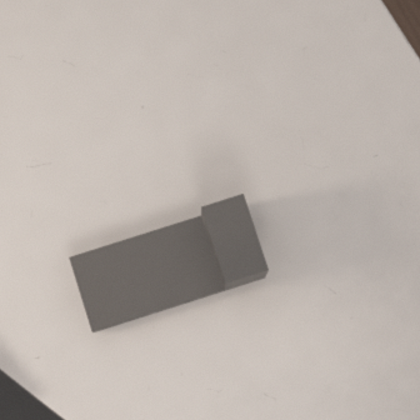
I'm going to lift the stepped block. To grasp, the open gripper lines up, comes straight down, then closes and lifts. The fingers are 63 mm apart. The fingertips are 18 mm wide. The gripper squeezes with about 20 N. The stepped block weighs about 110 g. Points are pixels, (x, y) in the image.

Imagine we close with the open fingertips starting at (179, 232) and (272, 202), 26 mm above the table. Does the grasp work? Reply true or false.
true
